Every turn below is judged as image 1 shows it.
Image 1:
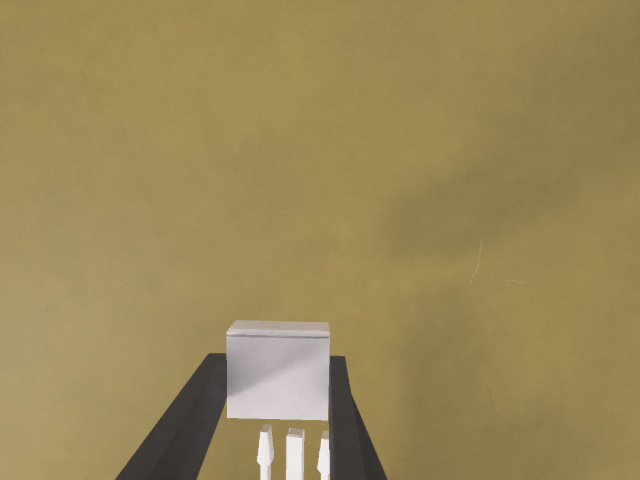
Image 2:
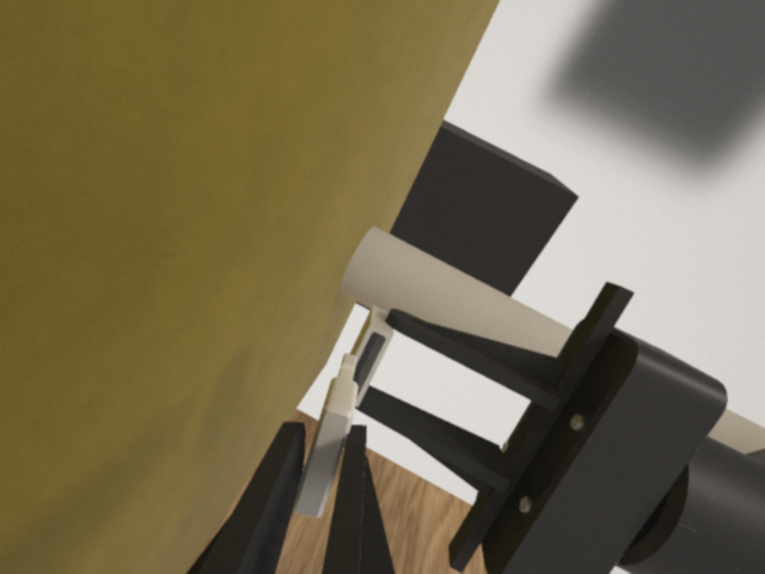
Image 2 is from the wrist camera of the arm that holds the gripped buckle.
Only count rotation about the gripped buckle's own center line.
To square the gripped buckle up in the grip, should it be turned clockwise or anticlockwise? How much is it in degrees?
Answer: 15° clockwise
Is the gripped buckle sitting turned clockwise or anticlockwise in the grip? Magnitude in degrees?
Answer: 15° anticlockwise
